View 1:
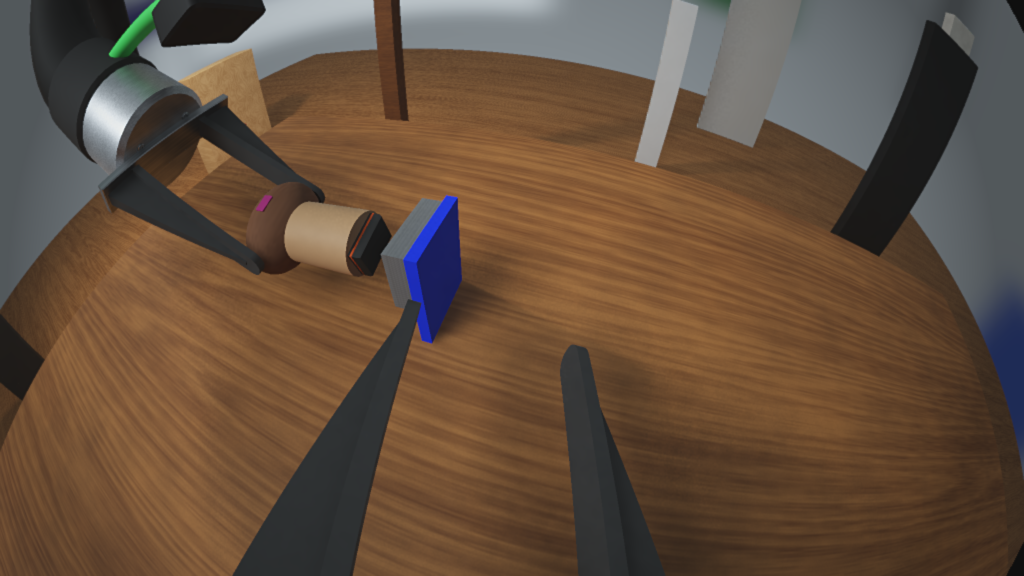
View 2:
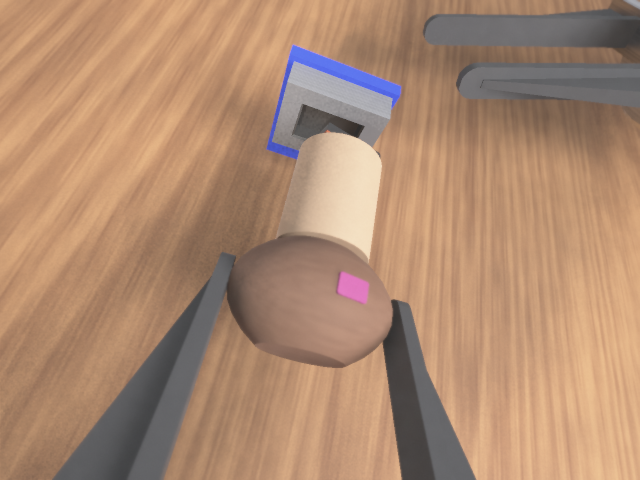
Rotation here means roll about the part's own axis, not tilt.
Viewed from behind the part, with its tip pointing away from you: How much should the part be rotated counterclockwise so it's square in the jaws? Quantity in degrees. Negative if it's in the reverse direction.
15.6
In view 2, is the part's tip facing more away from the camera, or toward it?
away
